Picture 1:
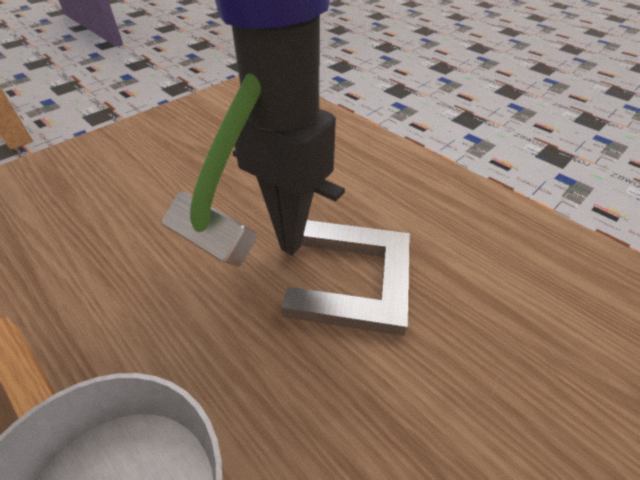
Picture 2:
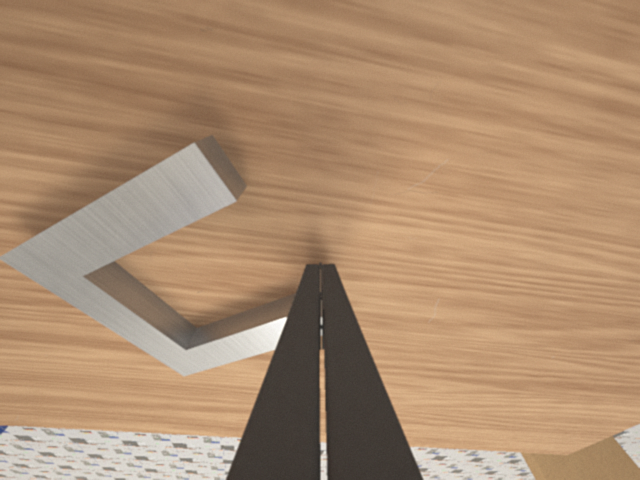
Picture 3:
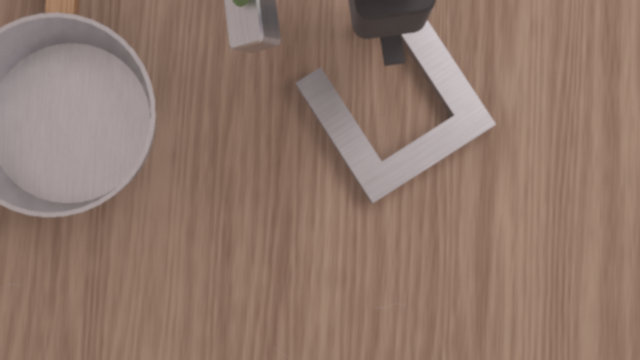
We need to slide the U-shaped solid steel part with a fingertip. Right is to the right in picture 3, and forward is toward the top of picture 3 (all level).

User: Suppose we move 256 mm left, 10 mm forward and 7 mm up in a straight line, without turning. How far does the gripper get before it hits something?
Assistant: About 225 mm
